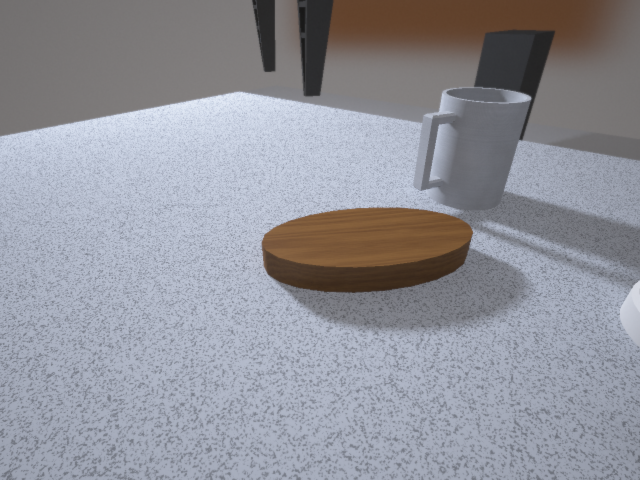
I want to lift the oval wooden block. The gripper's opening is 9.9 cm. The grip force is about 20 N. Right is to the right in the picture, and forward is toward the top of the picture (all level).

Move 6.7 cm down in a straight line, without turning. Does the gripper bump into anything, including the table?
No.
